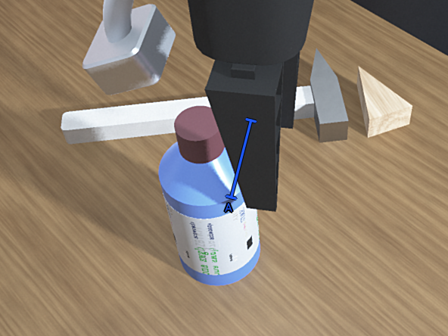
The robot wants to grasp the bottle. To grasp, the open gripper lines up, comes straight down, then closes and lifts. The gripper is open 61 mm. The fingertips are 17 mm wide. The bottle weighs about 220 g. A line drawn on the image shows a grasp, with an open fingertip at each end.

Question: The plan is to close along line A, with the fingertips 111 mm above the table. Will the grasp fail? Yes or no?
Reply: Yes
